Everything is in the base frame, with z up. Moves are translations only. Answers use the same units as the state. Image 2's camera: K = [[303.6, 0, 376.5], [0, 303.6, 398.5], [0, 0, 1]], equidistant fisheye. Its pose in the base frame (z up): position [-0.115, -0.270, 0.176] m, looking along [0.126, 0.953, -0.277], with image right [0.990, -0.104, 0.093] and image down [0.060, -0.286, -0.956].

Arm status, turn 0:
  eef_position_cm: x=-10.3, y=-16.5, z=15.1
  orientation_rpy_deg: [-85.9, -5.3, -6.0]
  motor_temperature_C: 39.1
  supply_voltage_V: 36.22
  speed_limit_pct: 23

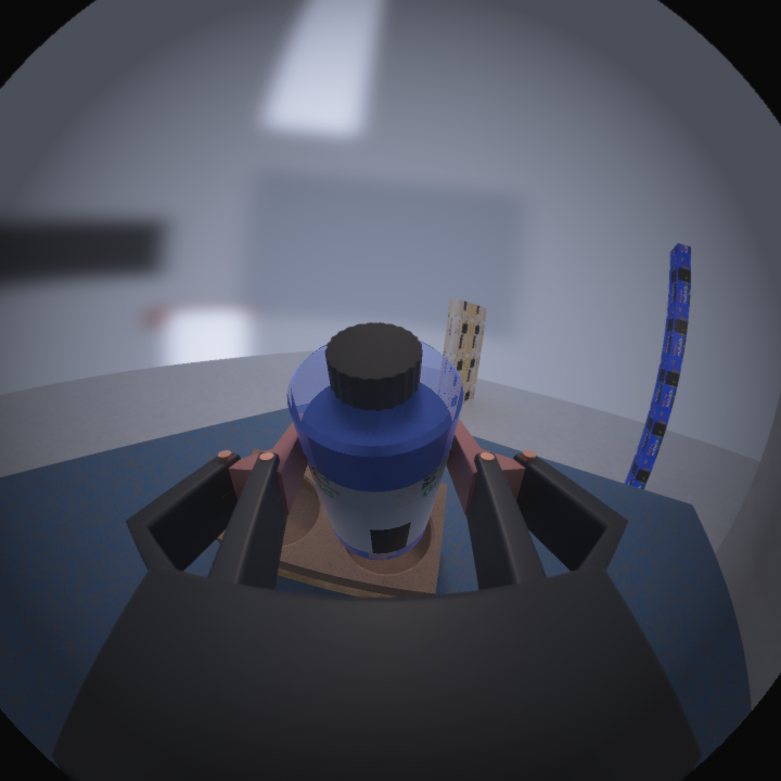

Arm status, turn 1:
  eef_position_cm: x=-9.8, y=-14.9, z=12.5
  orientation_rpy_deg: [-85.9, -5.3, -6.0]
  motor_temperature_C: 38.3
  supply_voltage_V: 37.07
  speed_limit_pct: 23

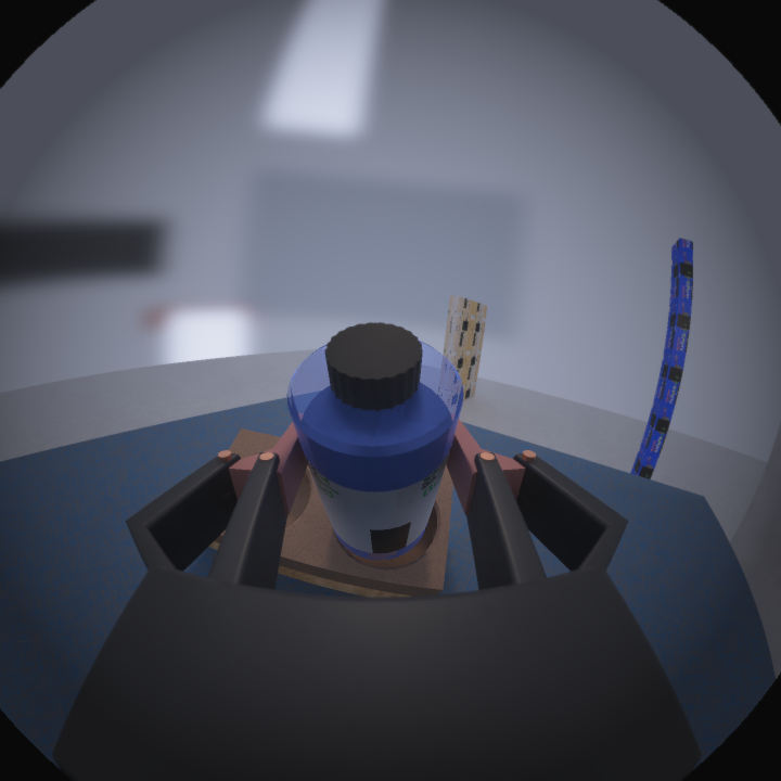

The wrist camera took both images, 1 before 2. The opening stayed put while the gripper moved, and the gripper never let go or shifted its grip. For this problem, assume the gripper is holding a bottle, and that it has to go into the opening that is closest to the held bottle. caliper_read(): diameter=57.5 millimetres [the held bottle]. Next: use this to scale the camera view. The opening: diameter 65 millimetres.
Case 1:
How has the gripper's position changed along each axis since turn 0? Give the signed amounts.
x=0.5, y=1.6, z=-2.6
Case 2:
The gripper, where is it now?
x=-9.8, y=-14.9, z=12.5
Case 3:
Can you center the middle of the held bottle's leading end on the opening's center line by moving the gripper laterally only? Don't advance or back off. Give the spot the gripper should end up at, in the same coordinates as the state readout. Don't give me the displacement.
x=-9.3, y=-14.8, z=12.6
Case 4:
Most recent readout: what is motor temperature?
38.3 C
